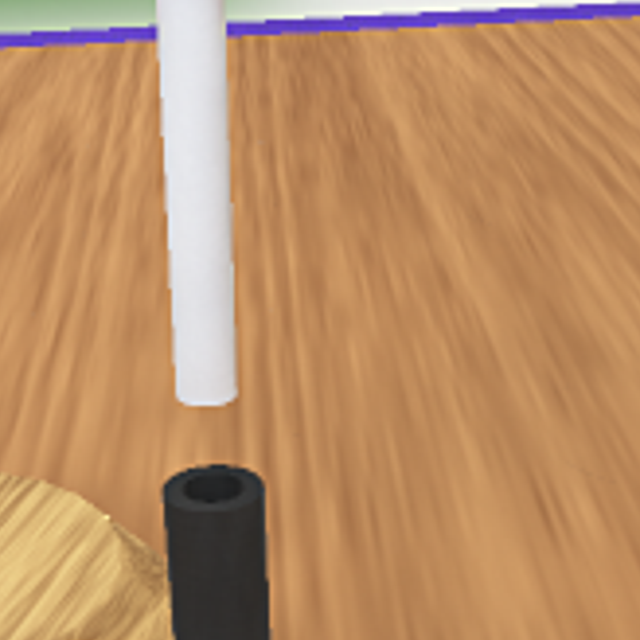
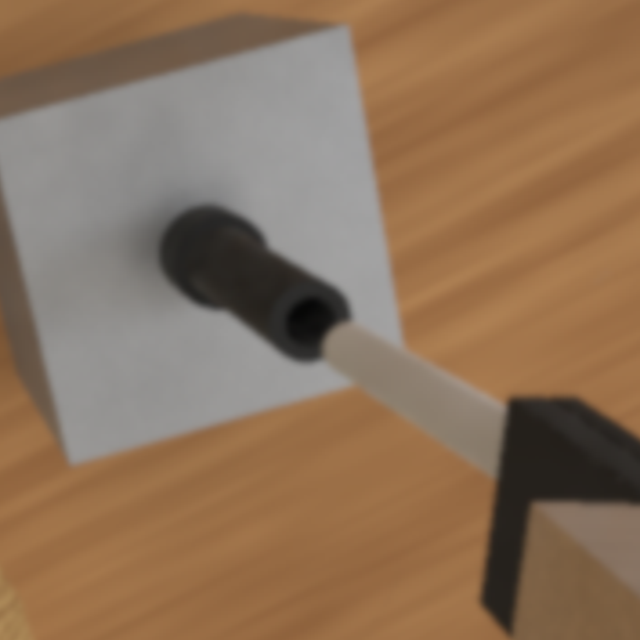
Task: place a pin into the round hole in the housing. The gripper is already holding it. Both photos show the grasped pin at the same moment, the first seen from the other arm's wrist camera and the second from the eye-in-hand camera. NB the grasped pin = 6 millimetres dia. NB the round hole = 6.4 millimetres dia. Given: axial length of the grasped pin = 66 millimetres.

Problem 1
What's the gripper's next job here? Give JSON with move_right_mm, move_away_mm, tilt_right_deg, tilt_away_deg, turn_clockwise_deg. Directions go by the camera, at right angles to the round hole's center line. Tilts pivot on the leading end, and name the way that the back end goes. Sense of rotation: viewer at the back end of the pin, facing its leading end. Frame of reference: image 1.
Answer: {"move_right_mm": 0.1, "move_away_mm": 0.0, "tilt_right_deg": -1, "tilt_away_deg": 1, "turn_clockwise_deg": 0}

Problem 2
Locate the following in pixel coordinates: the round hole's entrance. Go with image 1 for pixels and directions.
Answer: (213, 487)

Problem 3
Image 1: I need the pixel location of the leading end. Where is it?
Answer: (206, 393)

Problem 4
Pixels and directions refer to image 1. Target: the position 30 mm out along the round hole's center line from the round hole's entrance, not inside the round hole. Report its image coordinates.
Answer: (196, 199)

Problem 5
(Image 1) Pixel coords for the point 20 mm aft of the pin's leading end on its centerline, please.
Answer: (198, 195)

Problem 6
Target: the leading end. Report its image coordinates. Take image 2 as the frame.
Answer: (348, 347)

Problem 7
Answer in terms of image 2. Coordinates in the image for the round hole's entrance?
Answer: (310, 322)

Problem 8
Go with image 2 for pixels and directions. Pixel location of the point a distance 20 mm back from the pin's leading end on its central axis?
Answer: (438, 404)

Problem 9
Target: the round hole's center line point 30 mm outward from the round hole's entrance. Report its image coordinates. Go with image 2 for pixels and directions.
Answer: (434, 405)

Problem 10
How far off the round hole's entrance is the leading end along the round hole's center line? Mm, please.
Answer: 10.4 mm

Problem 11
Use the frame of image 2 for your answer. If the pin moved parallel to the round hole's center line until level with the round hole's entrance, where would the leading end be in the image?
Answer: (311, 322)

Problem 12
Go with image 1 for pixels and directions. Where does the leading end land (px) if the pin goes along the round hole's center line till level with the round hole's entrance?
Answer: (212, 488)

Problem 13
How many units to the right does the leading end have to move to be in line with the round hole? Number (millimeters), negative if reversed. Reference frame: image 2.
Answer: -0.1
